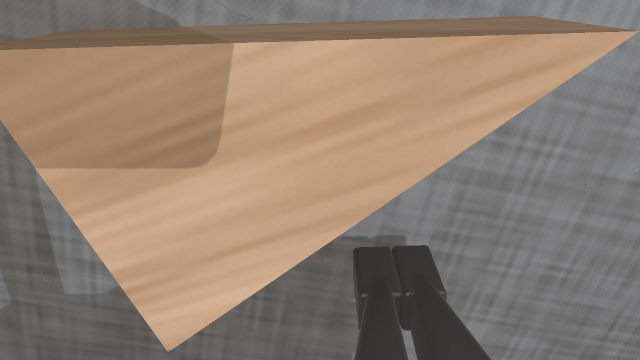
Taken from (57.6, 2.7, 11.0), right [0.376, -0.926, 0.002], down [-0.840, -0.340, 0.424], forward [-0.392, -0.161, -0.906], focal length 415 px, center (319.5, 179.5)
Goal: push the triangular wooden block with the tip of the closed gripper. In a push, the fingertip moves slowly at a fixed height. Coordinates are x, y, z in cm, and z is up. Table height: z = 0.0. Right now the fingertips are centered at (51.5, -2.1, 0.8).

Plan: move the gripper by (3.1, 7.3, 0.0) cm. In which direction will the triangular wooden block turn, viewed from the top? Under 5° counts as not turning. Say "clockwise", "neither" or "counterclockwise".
clockwise

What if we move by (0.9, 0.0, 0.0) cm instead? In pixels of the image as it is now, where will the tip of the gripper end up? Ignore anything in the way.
(404, 238)

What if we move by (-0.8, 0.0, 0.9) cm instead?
(382, 304)
